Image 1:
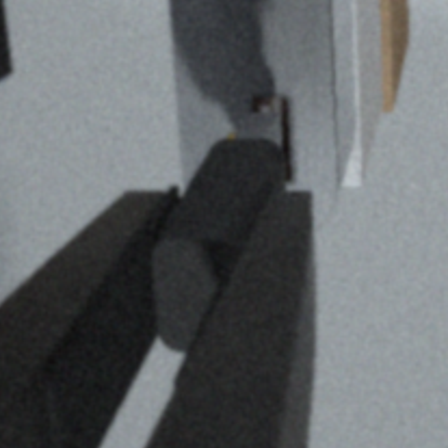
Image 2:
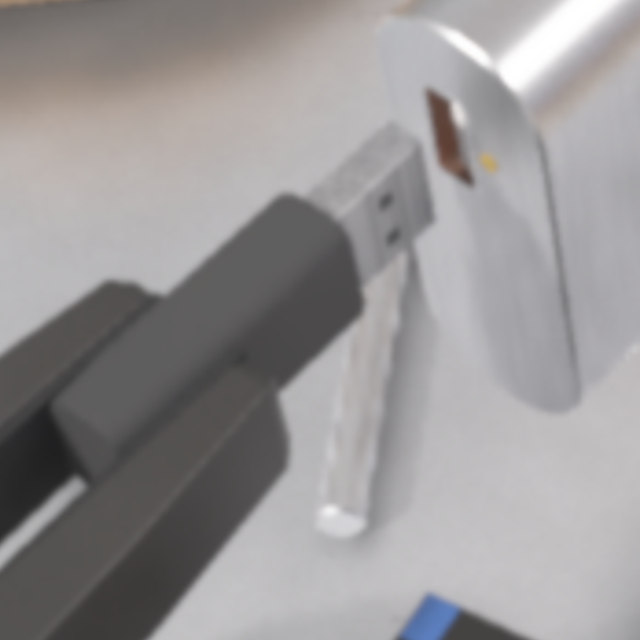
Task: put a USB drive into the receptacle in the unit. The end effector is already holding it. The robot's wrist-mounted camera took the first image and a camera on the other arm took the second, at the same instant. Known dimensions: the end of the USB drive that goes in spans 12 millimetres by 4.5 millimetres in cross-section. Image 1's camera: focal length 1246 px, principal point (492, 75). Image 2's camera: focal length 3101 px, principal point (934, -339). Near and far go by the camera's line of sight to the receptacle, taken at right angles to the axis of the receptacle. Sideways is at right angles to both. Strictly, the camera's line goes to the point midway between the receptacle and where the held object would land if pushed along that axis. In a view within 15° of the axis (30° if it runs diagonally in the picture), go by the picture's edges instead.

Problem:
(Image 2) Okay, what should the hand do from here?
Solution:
It's lined up and straight, so guide it straight in.
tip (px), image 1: (265, 154)
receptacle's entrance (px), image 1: (272, 140)
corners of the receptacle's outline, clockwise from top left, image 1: (251, 97), (288, 97), (292, 182), (256, 182)
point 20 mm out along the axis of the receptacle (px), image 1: (245, 197)
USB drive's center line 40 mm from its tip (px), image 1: (199, 293)
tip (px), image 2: (413, 170)
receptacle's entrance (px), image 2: (450, 137)
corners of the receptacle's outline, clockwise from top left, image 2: (423, 83), (461, 106), (476, 190), (439, 167)
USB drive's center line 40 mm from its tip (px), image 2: (101, 455)
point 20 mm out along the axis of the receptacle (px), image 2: (303, 271)
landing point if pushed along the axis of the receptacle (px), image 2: (450, 137)
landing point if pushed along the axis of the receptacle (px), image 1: (272, 140)

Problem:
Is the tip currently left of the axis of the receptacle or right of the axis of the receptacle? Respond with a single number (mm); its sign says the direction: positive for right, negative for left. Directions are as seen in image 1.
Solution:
0.0
